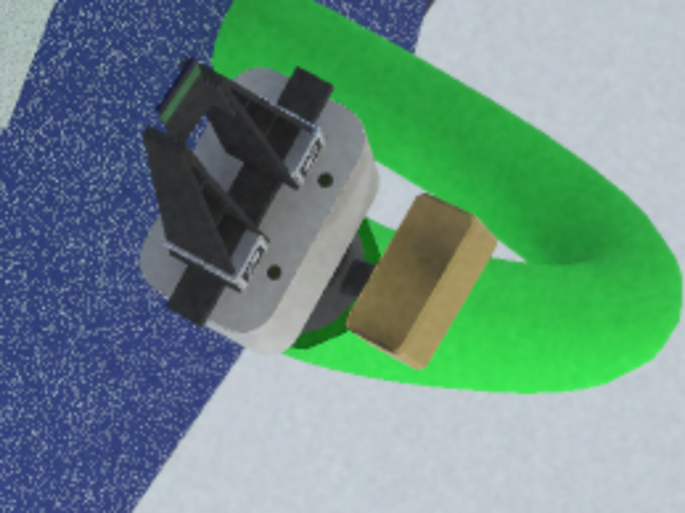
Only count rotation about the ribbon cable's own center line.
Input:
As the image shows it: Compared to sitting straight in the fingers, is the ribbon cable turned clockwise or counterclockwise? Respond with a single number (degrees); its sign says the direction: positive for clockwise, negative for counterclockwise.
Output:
6
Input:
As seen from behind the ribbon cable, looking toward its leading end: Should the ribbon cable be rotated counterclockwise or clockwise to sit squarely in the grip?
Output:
clockwise
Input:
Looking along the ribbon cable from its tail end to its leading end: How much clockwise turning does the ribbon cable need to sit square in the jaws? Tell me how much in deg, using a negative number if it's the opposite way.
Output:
6
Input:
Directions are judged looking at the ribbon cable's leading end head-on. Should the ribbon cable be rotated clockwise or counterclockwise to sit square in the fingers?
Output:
counterclockwise
